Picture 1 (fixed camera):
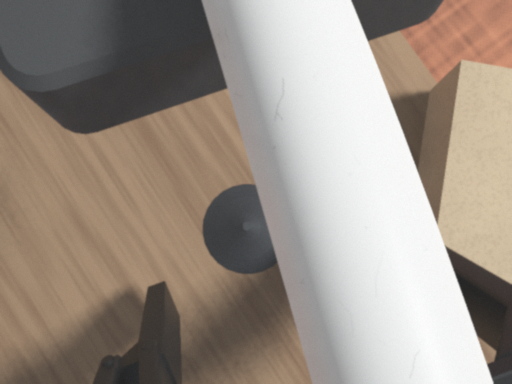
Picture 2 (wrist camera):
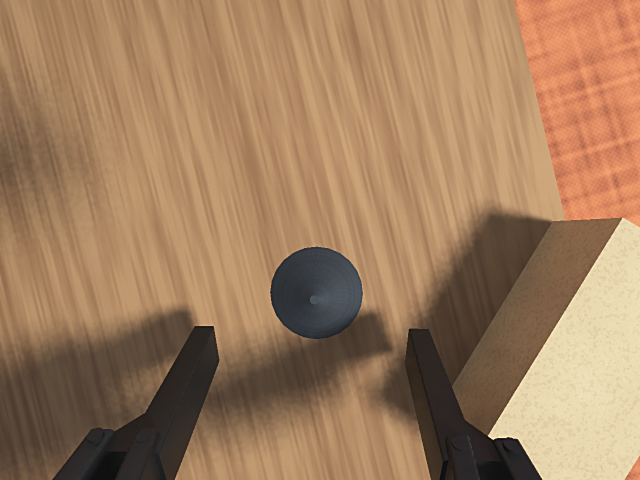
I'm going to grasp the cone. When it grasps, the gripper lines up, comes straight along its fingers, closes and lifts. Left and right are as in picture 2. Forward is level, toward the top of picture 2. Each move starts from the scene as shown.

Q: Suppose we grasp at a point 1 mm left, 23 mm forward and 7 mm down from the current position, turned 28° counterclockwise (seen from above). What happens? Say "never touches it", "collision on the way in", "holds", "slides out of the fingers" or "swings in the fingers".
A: slides out of the fingers

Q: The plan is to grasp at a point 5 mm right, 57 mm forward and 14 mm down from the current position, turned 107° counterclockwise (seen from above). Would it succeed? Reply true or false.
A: false
